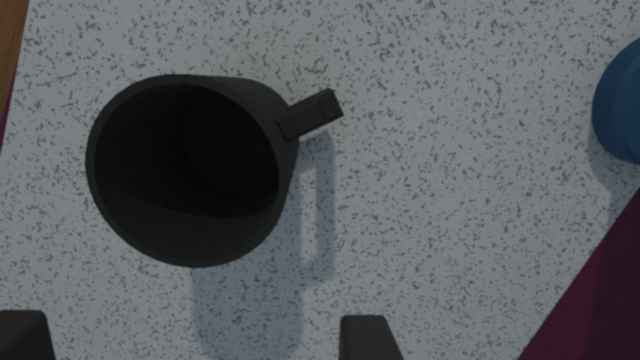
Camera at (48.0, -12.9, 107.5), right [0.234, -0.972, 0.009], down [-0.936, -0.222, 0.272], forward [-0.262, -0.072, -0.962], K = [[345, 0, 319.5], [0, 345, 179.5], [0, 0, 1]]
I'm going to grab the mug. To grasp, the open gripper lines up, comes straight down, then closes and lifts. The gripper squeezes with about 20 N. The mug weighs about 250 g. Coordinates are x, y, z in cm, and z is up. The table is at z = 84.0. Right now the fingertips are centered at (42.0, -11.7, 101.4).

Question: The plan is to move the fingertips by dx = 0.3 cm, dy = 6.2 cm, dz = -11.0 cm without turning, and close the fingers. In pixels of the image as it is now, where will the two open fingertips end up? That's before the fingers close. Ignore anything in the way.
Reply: (87, 159) and (207, 162)

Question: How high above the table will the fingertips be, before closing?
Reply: 6.4 cm

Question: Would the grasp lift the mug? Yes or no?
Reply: Yes
